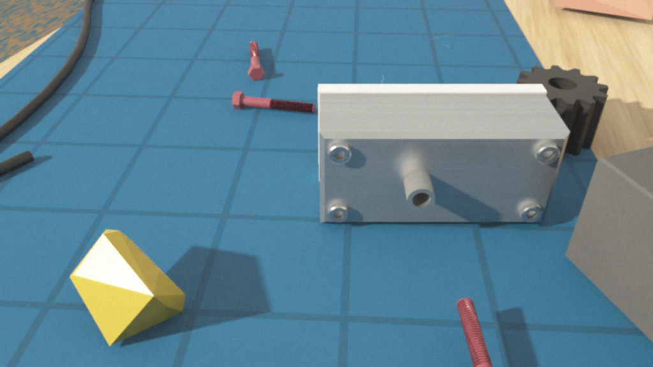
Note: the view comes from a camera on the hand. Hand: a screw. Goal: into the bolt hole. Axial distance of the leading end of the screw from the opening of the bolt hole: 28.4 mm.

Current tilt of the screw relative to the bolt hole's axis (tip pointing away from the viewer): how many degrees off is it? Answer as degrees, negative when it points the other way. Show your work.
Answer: Tip at (464, 302)
10 mm back along its center line: (474, 338)
If it were straight, that would be at (473, 337)
The difference has a component of 1.8 px away from the viewer
At about 2.83 px/mm, that's 1.8 / 2.83 = 0.6 mm
Its tail end leans asin(0.6 / 10) = 3° that way, so its tip points toward the viewer
Answer: -3
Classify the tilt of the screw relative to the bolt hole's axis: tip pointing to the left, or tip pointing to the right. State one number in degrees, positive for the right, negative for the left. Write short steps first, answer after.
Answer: Tip at (464, 302)
10 mm back along its center line: (474, 338)
If it were straight, that would be at (473, 337)
The difference has a component of 1.1 px to the right
At about 4.57 px/mm, that's 1.1 / 4.57 = 0.2 mm
Its tail end leans asin(0.2 / 10) = 1° that way, so its tip points to the left
Answer: -1
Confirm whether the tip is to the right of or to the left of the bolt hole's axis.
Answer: Right
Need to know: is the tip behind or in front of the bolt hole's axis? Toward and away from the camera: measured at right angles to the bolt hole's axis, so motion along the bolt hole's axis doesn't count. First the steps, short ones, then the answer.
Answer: Tip at (464, 302), bolt hole at (421, 199)
Gap along the axis ≈ 28.4 mm
Pushed straight in, it lands at (444, 225)
Its miss has a component of 29.6 px away from the viewer
Scale that way ≈ 2.8 px/mm
Offset = 29.6 / 2.8 = 10.6 mm
Answer: Behind
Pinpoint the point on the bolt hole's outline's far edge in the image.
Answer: (422, 206)
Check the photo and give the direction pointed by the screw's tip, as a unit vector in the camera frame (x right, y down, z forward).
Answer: [-0.04, -0.63, 0.77]
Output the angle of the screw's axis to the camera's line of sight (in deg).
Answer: 53
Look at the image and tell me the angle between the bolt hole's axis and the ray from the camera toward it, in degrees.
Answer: 39
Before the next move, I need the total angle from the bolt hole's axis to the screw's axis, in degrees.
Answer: 4
